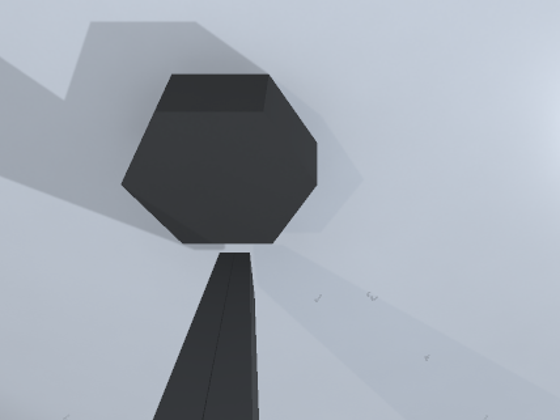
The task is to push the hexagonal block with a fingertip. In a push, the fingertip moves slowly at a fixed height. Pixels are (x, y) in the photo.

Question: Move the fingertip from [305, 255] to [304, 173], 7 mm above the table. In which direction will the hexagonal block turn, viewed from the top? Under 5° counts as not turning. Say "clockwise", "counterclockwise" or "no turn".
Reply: counterclockwise
